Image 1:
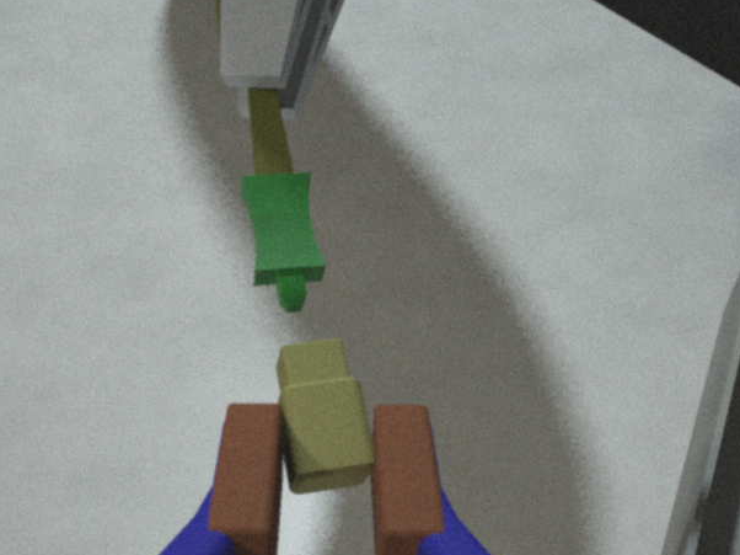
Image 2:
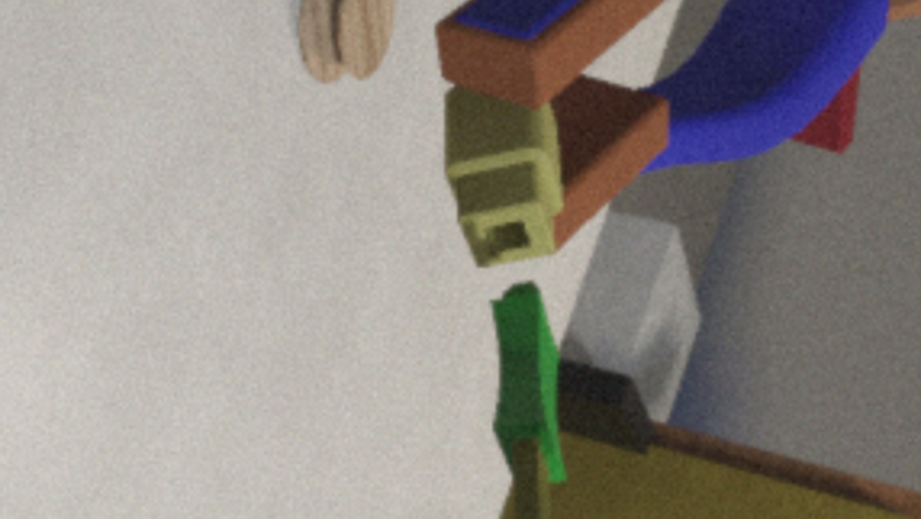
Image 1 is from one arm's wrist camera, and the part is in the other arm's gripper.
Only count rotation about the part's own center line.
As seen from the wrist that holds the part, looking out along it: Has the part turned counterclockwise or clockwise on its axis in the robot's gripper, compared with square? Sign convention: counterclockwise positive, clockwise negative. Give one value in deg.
+19
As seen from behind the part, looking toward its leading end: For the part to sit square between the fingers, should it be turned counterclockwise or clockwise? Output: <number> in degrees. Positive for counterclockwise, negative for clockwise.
-19
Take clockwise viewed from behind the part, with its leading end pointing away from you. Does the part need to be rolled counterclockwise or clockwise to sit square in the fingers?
clockwise
